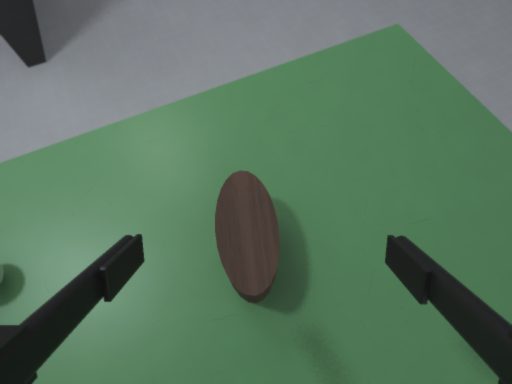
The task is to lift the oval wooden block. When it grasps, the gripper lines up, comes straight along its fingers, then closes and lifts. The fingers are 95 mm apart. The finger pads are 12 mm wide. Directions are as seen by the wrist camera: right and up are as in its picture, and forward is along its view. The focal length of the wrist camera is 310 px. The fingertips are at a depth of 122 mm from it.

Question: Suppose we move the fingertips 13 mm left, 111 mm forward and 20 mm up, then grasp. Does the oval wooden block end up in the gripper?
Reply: Yes

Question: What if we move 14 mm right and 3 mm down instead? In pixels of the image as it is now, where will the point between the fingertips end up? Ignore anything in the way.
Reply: [300, 255]

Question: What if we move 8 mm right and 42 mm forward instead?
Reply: [276, 233]

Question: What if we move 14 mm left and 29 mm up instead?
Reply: [226, 173]

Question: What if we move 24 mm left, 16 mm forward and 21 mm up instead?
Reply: [208, 194]

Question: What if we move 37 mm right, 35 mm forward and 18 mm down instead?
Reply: [335, 271]

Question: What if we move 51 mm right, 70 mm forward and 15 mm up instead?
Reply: [342, 202]

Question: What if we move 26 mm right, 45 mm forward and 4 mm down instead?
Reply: [310, 240]

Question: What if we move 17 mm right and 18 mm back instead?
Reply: [314, 257]
